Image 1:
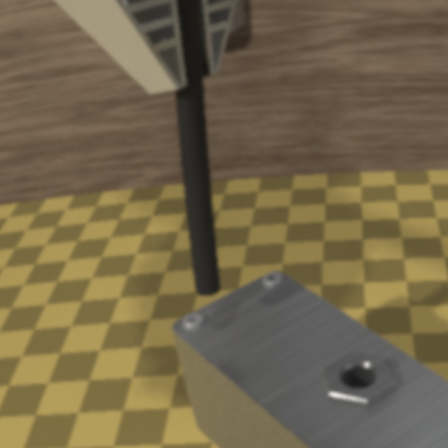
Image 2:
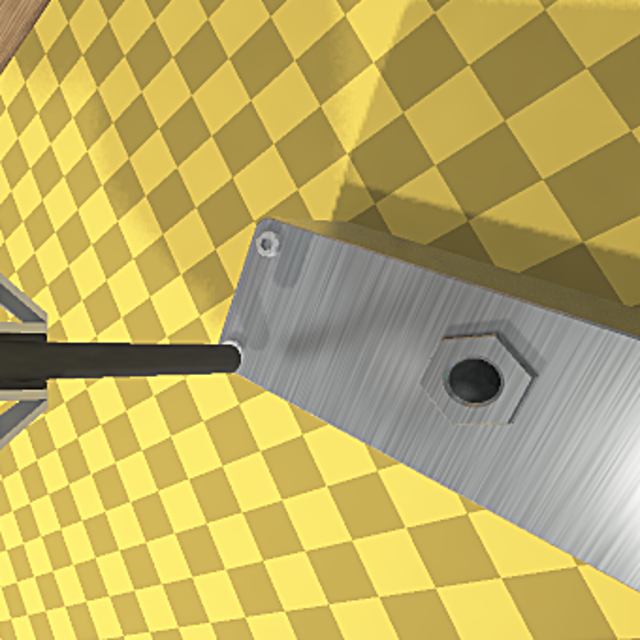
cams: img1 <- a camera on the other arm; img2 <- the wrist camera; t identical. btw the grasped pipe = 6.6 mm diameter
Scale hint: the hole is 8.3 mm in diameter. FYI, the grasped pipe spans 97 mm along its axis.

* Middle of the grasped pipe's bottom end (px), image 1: (208, 289)
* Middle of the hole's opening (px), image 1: (359, 375)
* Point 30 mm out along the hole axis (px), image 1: (354, 270)
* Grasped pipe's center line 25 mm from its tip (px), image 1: (198, 200)
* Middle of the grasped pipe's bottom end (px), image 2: (228, 358)
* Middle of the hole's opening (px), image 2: (472, 381)
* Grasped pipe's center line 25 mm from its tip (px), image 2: (154, 359)
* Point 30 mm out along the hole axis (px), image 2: (402, 405)
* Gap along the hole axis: 11.2 mm
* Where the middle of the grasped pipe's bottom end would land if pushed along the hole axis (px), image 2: (256, 354)
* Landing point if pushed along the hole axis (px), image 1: (214, 324)

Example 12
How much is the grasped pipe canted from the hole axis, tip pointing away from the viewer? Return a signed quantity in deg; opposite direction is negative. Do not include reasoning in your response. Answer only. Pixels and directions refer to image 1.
-5

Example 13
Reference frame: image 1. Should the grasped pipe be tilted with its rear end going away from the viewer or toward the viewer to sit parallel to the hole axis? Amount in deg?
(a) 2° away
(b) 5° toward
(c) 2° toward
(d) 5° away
b

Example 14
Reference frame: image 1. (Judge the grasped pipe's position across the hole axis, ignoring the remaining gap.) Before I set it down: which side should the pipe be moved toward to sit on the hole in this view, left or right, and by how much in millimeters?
Right, 34.4 millimeters

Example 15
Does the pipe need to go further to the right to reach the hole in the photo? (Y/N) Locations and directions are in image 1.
Y

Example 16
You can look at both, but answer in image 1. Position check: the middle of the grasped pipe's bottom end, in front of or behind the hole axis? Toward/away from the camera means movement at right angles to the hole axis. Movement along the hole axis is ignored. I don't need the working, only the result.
Behind

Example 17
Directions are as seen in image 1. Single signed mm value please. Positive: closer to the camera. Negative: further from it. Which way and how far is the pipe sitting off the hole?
-28.3
